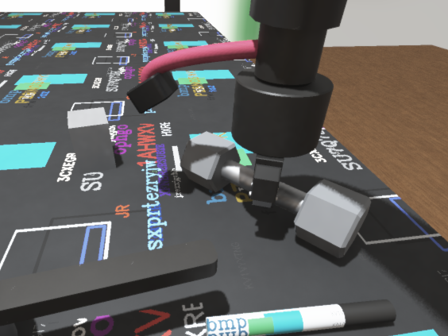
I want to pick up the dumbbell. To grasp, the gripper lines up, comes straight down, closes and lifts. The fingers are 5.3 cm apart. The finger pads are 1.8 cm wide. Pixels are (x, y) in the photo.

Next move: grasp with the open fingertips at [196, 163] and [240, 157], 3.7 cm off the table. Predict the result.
A finger hits the dumbbell on the way in.
